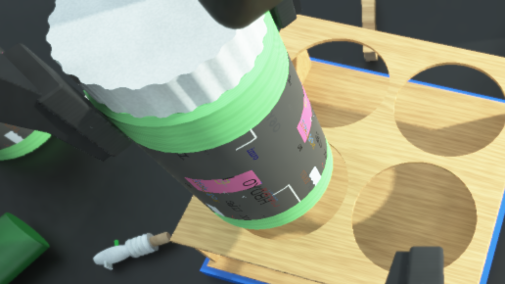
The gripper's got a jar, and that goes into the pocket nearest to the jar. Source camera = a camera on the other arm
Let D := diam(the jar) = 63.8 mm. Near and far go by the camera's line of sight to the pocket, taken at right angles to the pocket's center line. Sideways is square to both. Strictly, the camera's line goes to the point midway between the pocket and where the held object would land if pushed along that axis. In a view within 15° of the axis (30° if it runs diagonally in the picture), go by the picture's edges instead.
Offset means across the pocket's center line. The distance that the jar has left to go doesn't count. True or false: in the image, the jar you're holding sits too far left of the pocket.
True

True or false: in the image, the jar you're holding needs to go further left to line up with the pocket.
False

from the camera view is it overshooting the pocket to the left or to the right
to the left

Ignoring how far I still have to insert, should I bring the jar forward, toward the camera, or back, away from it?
I should bring it back.
